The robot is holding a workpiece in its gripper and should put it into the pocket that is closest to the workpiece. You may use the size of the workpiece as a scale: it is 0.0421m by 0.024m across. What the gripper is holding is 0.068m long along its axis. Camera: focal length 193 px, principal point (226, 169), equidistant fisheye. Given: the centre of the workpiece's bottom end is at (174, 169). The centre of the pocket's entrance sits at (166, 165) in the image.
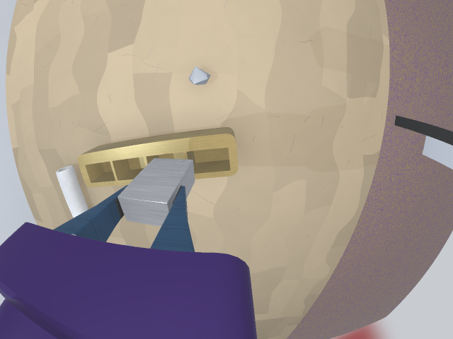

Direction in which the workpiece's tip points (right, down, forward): [0.11, -0.47, 0.88]
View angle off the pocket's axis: 27 degrees
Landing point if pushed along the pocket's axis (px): (177, 165)
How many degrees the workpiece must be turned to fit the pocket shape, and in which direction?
6° counterclockwise
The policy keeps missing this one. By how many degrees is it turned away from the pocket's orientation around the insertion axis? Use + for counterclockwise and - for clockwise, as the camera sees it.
-6°
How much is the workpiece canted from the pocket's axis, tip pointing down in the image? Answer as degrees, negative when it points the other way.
-7
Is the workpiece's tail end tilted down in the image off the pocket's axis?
Yes
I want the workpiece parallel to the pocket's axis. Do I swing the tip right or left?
Left
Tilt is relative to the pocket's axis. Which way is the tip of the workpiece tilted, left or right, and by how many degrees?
Right, 6 degrees
